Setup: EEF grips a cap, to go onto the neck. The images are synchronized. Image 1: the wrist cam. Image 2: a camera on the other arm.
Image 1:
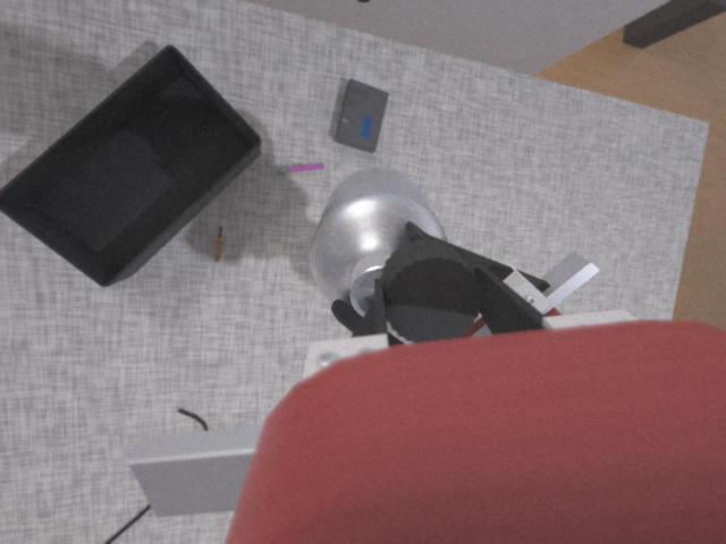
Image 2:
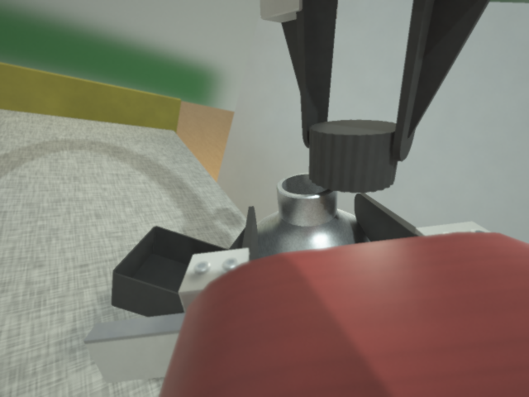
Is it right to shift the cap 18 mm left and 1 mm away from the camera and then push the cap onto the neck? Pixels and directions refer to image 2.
Not yet. Swing the cap's rear end 2.9° left and 2.6° towards the camera, pivoting on its leading end. Then make that move, and guide it straight on.
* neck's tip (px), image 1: (382, 295)
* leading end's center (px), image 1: (422, 279)
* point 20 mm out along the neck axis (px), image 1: (384, 323)
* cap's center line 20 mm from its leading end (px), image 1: (432, 302)
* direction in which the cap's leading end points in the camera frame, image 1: [-0.01, -0.38, 0.93]
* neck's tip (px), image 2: (306, 183)
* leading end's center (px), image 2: (349, 176)
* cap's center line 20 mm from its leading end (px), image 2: (354, 127)
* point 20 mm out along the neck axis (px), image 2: (304, 138)
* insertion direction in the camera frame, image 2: [0.11, 0.89, 0.45]
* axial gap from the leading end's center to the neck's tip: 3 mm
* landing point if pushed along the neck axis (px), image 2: (349, 184)
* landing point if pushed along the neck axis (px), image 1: (421, 275)
